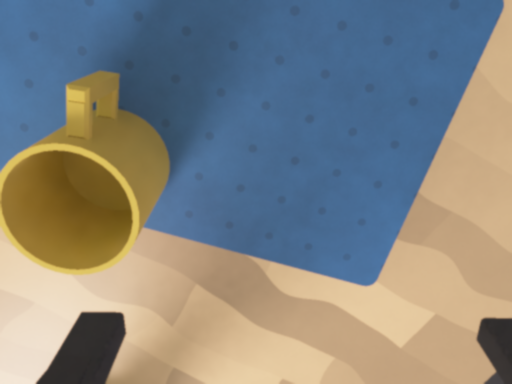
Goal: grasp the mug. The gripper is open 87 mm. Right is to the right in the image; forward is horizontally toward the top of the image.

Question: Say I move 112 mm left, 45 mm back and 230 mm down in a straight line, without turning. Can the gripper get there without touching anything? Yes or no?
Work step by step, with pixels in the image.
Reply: Path of the gripper's tip: (300, 325) to (127, 175)
Height above the table: 218 mm to -12 mm
After 208 mm, a finger hits the mug at (11, 234).
Answer: No
